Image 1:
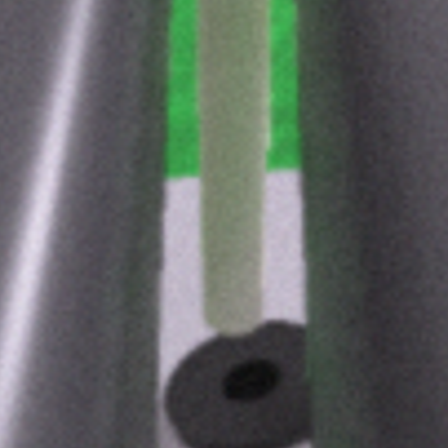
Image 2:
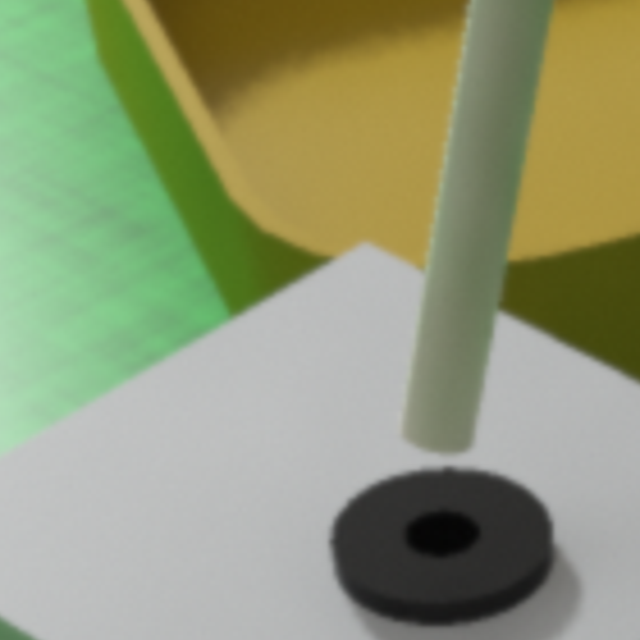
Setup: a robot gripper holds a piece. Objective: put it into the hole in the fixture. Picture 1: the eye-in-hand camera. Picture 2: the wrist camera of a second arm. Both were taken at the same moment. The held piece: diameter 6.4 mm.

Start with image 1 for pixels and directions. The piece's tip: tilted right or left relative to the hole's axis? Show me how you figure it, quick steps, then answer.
Tip at (233, 312)
30 mm back along its center line: (233, 91)
If it were straight, that would be at (149, 77)
The difference has a component of 73.3 px right
At about 10.74 px/mm, that's 73.3 / 10.74 = 6.8 mm
Its rear end leans asin(6.8 / 30) = 13° that way, so its tip points left
So: Left
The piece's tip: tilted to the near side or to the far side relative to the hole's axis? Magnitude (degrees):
Far side, 10°
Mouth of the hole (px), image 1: (251, 380)
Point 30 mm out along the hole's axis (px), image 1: (171, 160)
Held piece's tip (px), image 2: (436, 436)
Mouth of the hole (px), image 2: (441, 533)
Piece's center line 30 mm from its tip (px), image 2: (494, 102)
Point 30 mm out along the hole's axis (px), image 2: (409, 234)
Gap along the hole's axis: 9.8 mm
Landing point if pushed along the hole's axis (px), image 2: (446, 529)
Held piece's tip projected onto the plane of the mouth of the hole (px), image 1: (257, 379)
